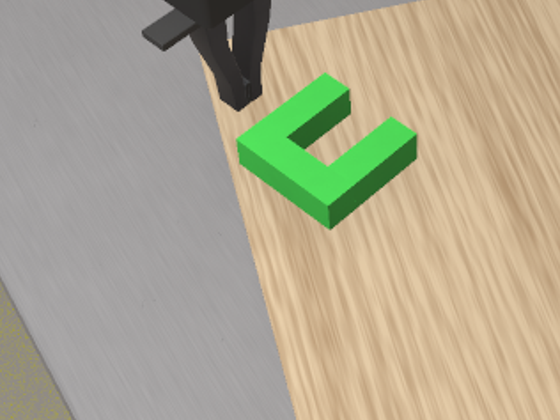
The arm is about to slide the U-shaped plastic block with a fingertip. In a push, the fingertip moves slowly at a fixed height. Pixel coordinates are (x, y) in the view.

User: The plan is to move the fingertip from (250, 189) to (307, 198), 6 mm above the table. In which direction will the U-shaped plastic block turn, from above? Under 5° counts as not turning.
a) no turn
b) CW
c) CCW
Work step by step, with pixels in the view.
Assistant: In the view, it goes mostly right.
The center of mass is at (321, 153). Projected to the push's height, it's at (322, 159).
The push's line passes below the center of mass.
Pushing right, below the center of mass, turns it counterclockwise.
Answer: c
